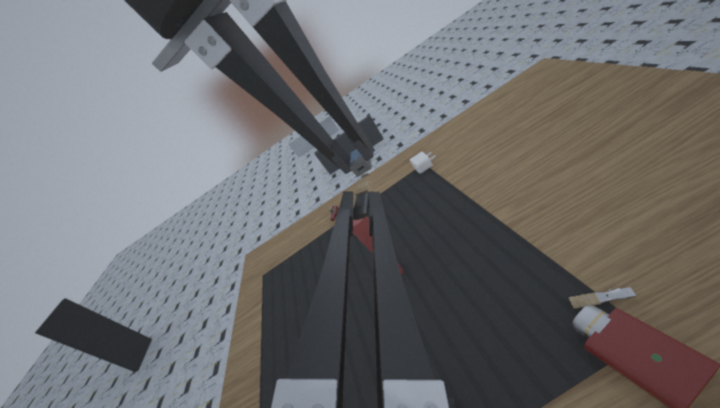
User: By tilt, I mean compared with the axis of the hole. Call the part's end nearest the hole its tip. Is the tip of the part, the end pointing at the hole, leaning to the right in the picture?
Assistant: Yes
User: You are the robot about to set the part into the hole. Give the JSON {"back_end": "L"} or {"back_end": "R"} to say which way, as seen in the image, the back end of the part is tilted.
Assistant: {"back_end": "L"}
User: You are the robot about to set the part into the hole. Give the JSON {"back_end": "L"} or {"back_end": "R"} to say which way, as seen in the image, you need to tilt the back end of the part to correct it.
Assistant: {"back_end": "R"}
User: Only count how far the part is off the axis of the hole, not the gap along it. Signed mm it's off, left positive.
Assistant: -3.3 mm
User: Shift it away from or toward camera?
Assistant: Away
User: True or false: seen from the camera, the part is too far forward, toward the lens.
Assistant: True
